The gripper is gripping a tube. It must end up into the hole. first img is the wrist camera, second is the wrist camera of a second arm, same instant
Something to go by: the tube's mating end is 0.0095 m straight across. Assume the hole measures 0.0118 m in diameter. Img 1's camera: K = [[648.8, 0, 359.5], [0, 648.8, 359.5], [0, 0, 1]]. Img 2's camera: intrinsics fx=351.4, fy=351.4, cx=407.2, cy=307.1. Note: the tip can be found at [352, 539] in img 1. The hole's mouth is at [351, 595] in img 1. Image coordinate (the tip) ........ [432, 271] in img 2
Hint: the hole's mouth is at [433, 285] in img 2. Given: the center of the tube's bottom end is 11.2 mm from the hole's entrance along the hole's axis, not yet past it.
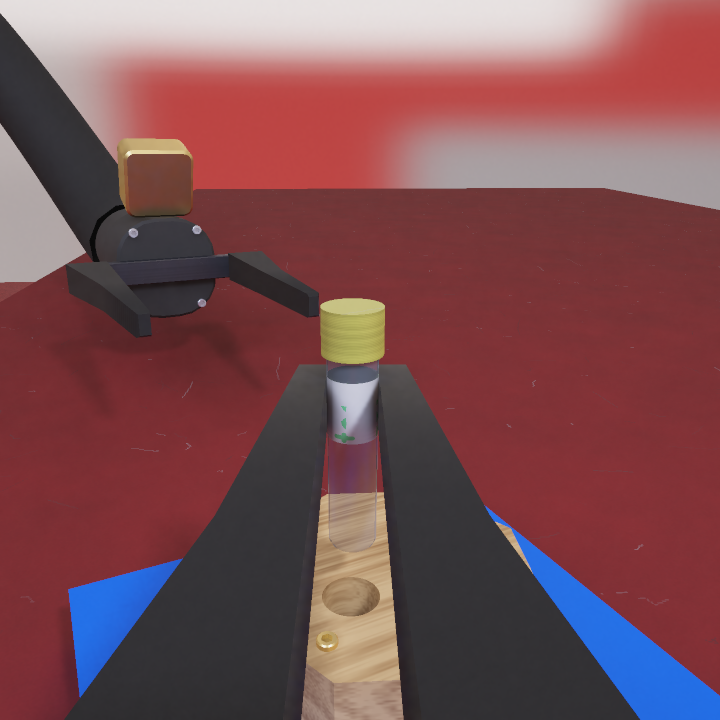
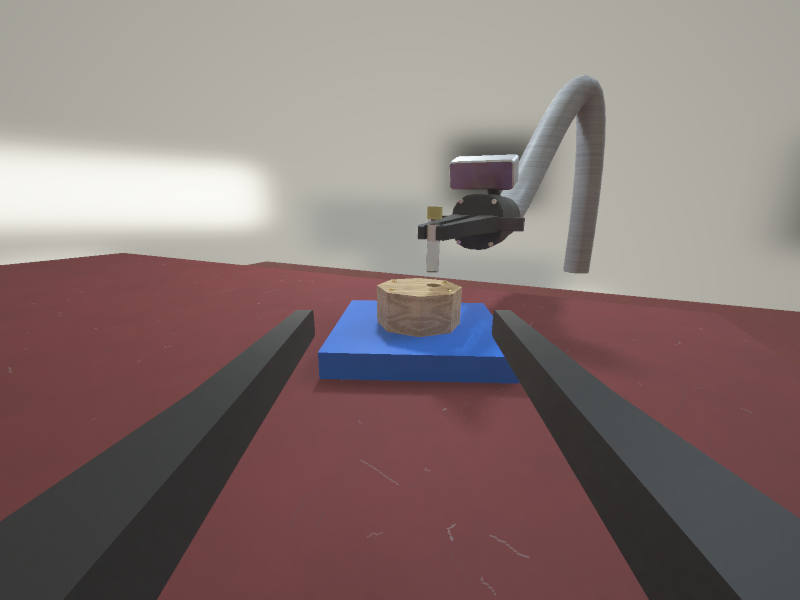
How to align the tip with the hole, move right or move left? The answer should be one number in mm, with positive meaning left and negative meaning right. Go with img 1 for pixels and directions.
0.3
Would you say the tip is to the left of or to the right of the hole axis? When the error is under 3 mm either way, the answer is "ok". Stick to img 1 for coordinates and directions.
ok
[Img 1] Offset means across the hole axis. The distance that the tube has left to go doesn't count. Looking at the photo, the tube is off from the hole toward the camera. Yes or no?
No
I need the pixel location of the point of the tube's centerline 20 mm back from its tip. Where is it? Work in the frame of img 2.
[433, 245]
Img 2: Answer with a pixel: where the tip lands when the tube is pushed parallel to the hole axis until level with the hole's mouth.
[431, 285]
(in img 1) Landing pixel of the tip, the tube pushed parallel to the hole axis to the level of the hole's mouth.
[352, 585]
